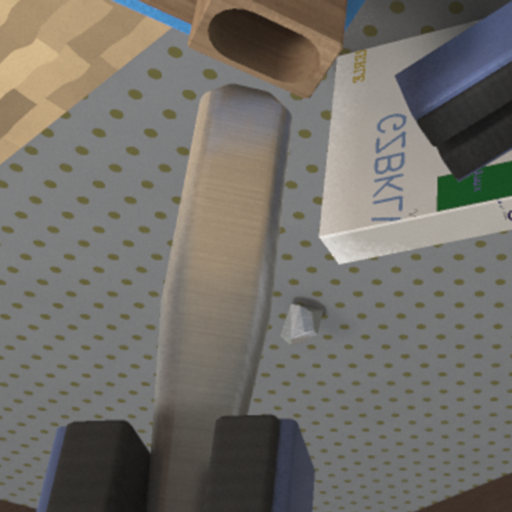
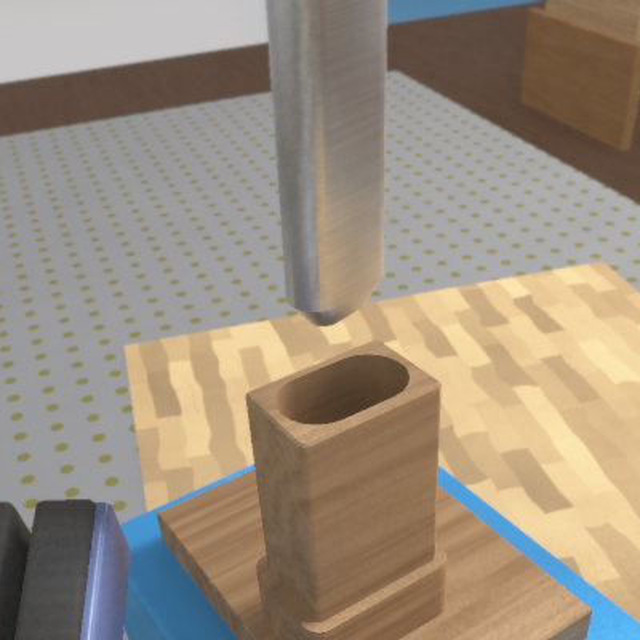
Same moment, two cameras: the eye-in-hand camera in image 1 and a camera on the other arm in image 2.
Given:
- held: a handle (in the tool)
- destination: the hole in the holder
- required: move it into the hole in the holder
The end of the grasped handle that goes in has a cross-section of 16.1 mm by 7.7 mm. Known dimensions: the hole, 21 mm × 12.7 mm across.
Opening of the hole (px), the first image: x=265, y=47
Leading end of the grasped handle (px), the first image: x=249, y=96
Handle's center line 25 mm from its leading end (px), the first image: x=233, y=200
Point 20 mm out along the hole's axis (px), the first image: x=252, y=125
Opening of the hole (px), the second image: x=343, y=387
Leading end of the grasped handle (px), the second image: x=336, y=310
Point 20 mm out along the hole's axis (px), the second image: x=337, y=262
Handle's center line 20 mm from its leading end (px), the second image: x=332, y=171
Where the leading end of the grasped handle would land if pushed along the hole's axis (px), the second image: x=339, y=379
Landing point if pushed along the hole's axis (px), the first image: x=256, y=52
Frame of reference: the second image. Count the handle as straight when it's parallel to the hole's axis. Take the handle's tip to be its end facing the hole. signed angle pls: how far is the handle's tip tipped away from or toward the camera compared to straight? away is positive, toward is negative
+2°
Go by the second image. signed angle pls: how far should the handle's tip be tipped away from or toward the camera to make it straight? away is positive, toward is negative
-2°
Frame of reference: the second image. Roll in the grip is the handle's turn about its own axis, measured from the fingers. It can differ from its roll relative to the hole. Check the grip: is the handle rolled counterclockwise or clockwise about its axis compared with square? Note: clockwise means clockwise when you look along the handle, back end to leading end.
Clockwise
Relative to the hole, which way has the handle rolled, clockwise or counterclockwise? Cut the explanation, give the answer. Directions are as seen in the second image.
Counterclockwise
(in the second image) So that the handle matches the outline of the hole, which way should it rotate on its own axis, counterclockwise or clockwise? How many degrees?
14° clockwise
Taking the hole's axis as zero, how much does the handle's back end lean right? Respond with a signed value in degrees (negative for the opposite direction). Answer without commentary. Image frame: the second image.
1
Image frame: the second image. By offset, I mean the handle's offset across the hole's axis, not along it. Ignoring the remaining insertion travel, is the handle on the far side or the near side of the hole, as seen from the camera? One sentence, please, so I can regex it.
It is on the far side.
